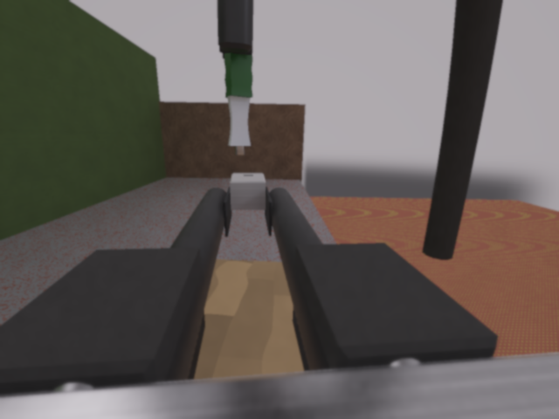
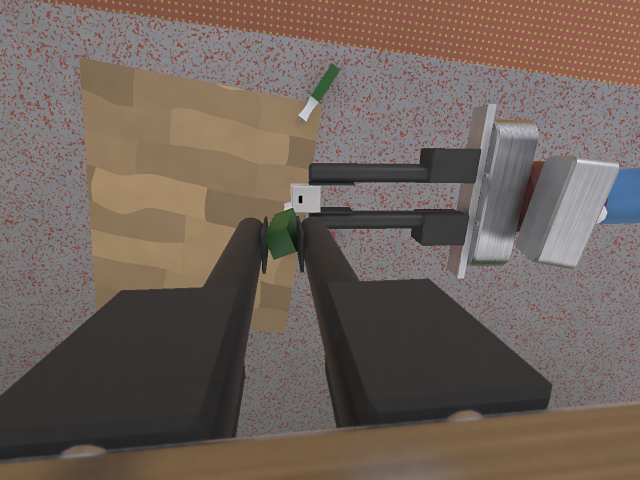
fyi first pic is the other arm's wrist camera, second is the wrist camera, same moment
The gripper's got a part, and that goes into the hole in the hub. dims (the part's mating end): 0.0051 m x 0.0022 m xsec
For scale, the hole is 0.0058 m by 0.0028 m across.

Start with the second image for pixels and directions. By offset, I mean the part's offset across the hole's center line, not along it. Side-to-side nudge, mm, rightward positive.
7 mm

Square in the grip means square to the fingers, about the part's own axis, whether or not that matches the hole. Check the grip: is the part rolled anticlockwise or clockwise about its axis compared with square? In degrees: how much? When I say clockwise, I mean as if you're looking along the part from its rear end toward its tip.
Hard to tell from this view: somewhere between 0° and 32° anticlockwise. A closer look or another angle would help.

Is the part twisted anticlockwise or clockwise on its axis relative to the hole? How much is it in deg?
Unclear from this view: probably between 4° anticlockwise and 36° anticlockwise. I'd look again from closer, or from another side.

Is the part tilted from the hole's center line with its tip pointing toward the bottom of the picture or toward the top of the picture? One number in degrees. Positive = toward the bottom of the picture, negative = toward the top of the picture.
0

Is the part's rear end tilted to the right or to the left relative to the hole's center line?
left

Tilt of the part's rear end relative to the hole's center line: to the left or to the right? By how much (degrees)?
6° left

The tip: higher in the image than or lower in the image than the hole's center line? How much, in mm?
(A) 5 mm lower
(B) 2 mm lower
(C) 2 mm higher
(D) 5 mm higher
A
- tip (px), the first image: (239, 155)
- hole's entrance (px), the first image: (248, 175)
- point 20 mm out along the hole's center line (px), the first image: (247, 139)
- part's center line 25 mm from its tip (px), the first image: (239, 109)
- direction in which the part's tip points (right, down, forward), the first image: [-0.02, 0.97, 0.26]
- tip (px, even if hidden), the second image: (291, 209)
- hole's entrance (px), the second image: (300, 199)
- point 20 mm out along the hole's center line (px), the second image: (302, 205)
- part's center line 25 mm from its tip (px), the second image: (288, 218)
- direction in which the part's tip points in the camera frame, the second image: [-0.01, -0.31, 0.95]
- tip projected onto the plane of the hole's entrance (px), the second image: (290, 206)
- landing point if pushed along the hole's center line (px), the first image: (240, 172)

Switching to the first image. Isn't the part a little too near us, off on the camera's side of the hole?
No

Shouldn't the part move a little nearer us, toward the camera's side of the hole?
Yes

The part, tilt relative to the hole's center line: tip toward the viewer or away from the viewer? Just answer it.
toward

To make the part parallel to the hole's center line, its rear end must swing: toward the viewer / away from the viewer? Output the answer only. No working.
toward
